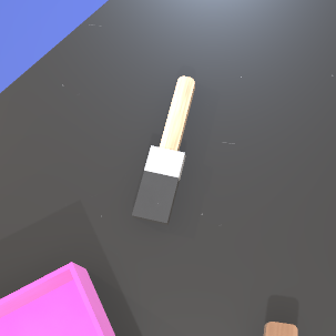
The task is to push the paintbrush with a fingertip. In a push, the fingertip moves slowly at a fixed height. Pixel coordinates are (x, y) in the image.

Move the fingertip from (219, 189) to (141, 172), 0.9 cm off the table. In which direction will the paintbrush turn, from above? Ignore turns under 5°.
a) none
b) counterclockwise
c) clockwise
c
